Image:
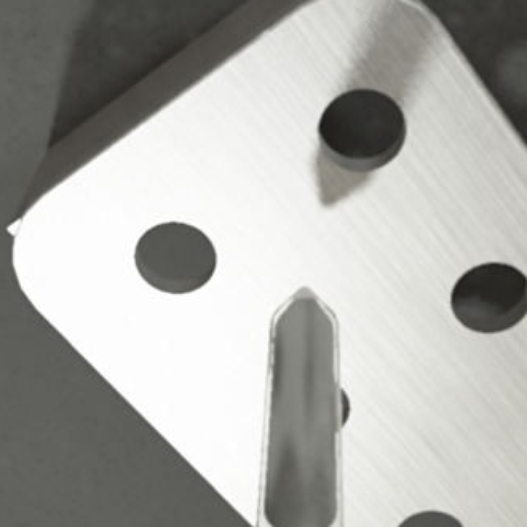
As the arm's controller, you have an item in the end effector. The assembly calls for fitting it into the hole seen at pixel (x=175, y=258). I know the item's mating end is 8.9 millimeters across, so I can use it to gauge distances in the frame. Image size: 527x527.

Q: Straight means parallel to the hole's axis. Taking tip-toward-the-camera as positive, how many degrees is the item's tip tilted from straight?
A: 3 degrees
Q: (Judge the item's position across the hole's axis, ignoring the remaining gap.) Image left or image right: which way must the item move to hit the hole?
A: Image left
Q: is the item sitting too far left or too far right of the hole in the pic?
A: too far right
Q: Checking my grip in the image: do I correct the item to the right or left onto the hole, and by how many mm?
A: Left, 18.0 mm
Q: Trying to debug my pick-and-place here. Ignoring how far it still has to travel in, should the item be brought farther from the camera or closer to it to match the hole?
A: Farther
